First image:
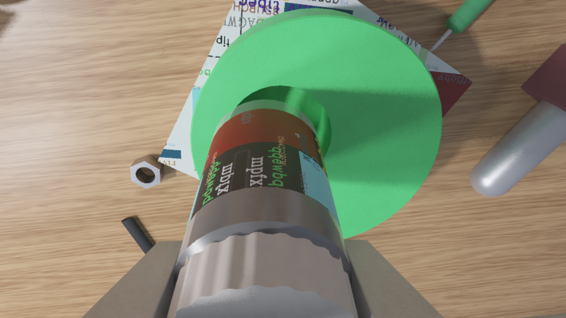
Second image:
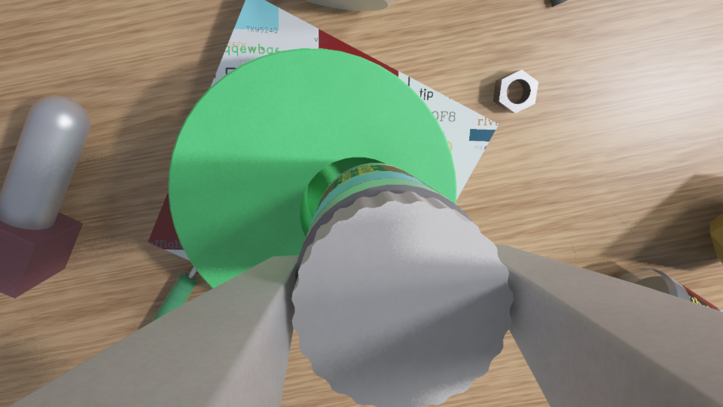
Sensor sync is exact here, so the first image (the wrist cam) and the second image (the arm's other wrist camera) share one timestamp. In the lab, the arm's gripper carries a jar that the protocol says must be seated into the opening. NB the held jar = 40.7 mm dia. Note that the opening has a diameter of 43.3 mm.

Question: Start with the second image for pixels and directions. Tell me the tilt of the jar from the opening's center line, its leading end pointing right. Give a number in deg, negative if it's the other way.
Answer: -1

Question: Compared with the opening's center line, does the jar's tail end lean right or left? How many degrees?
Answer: Right, 1°

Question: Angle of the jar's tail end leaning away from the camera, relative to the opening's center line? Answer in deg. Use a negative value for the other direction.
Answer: -4

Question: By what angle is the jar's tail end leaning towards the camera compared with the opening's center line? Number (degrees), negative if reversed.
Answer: 4
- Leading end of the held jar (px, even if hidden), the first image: (265, 146)
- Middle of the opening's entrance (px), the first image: (279, 136)
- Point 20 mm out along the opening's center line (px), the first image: (281, 159)
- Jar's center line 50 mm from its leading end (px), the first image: (264, 242)
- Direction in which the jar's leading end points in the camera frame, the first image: [-0.03, -0.54, 0.84]
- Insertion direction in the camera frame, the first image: [-0.04, -0.48, 0.88]
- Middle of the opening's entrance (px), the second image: (358, 214)
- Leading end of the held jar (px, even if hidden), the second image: (374, 220)
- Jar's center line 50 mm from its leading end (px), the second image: (388, 262)
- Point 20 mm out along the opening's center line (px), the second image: (359, 230)
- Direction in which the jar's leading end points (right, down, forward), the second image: [-0.03, -0.16, 0.99]
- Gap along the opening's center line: 9 mm
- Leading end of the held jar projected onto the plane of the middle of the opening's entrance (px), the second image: (373, 213)
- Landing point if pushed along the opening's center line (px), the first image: (265, 136)

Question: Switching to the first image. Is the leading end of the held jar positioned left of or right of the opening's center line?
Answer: Left

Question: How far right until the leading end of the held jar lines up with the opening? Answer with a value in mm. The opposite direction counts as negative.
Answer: 6
